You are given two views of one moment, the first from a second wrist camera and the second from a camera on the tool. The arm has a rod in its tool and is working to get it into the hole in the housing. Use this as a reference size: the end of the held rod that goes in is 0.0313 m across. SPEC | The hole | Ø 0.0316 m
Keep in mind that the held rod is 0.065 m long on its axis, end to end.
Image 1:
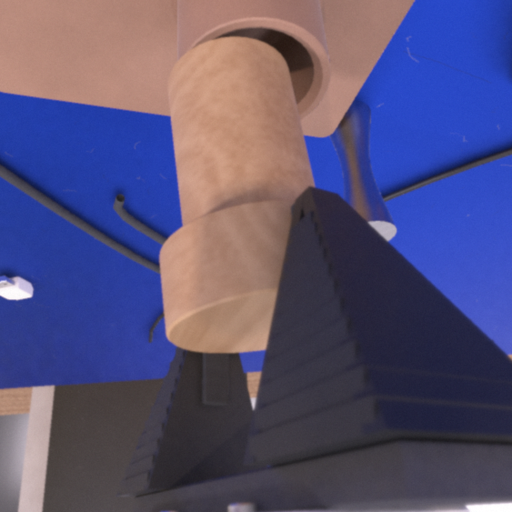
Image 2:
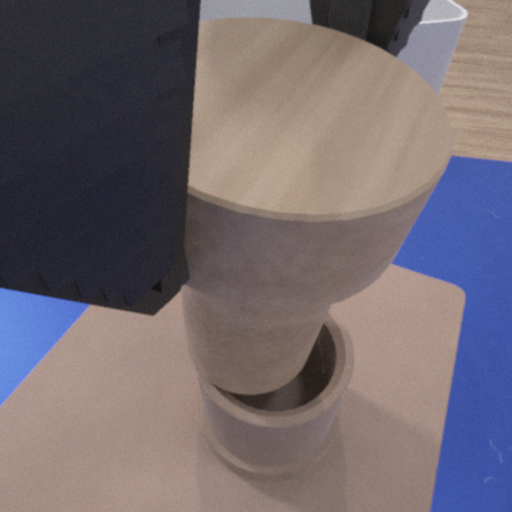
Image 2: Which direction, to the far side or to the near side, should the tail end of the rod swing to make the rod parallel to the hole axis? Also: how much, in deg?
Far side, 3°

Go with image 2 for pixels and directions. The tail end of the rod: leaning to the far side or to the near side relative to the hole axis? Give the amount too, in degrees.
Near side, 3°

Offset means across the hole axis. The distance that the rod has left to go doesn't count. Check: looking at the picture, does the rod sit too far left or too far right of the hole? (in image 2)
Too far left

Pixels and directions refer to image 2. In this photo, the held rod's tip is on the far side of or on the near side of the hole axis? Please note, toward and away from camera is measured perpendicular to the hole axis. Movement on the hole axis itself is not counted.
Far side

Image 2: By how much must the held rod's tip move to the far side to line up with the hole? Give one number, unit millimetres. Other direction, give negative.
-2.4
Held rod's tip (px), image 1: (229, 86)
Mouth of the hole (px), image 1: (254, 84)
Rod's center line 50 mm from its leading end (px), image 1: (258, 262)
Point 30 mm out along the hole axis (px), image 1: (263, 179)
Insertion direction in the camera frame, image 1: [-0.07, -0.91, 0.42]
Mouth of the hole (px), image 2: (274, 346)
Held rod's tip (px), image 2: (249, 333)
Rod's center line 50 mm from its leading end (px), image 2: (273, 181)
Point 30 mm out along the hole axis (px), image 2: (281, 268)
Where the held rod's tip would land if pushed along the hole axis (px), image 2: (249, 336)
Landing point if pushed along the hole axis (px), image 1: (228, 81)
